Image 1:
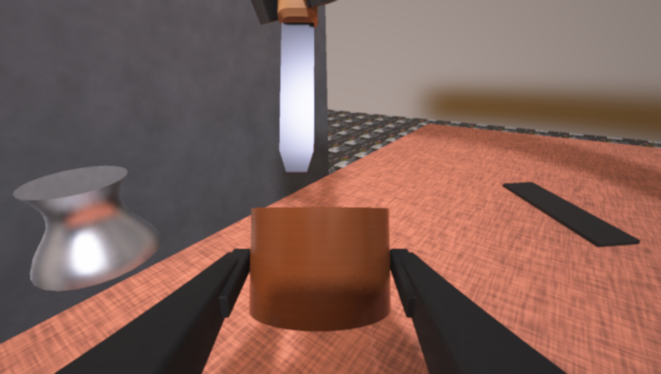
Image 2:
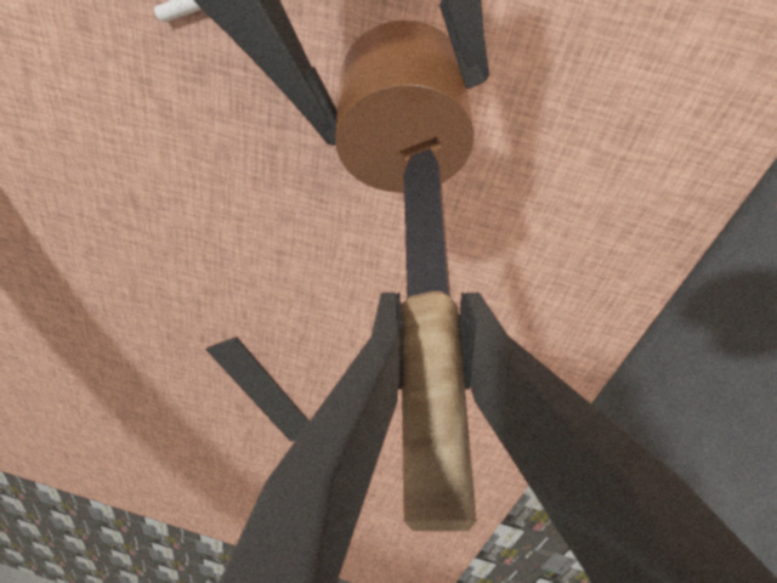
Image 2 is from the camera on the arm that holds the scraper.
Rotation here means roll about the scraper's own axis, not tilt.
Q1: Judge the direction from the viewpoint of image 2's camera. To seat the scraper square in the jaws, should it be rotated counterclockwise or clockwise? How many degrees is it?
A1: 27° clockwise
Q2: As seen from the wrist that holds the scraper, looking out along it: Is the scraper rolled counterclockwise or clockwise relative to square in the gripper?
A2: Counterclockwise
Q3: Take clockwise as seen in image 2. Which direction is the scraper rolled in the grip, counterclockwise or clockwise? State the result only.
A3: Counterclockwise
